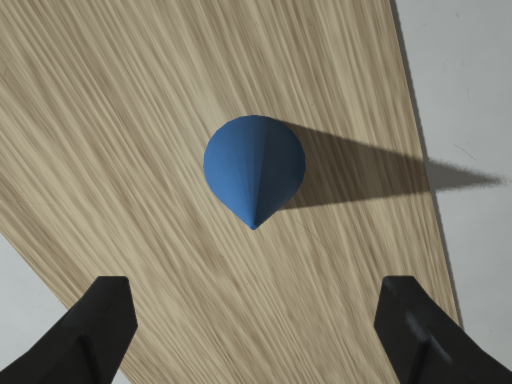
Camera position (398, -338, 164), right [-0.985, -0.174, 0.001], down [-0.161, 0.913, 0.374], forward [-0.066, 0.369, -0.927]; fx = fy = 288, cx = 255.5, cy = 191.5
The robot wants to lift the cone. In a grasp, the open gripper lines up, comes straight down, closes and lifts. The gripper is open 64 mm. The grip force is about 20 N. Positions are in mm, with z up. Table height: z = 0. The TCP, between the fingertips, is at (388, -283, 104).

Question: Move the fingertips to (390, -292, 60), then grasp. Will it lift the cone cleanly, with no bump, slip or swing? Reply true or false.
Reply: true
